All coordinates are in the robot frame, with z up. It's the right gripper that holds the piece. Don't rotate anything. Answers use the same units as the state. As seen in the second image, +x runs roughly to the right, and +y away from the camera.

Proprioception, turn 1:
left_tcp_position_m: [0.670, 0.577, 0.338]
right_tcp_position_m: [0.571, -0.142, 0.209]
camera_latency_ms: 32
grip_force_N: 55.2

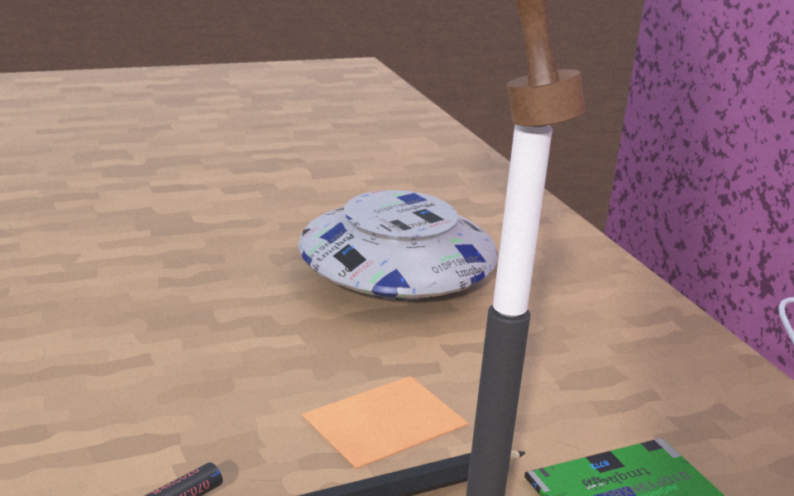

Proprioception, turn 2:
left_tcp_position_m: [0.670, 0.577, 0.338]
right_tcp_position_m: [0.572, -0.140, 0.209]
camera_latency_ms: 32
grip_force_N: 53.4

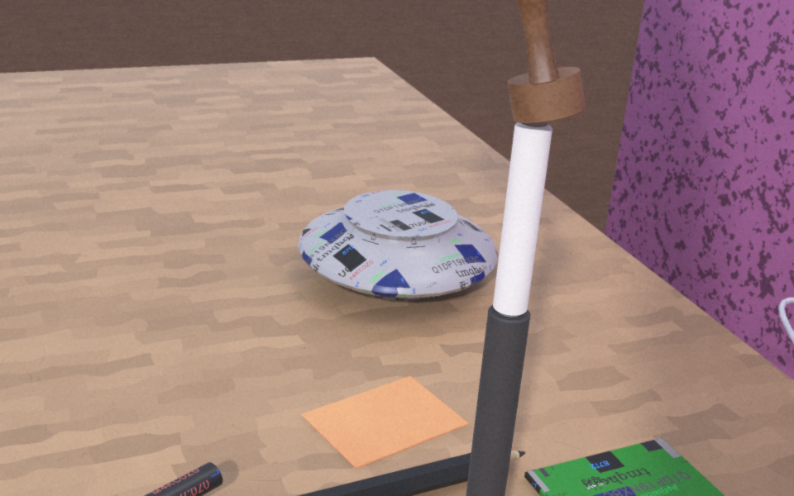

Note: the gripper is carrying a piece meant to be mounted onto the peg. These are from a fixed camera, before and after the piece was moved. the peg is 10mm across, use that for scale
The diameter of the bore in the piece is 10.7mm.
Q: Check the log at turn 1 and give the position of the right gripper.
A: [0.571, -0.142, 0.209]

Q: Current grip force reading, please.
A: 53.4 N

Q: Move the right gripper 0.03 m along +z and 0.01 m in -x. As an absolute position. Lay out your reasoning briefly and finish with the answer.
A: Now at [0.572, -0.140, 0.209]
Move by [-0.010, 0.000, 0.030]
x: 0.572 - 0.010 = 0.562
y: -0.140 + 0.000 = -0.140
z: 0.209 + 0.030 = 0.239
=> [0.562, -0.140, 0.239]

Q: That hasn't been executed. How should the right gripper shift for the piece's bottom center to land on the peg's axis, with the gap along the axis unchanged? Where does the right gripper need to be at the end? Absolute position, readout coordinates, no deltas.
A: [0.568, -0.138, 0.209]
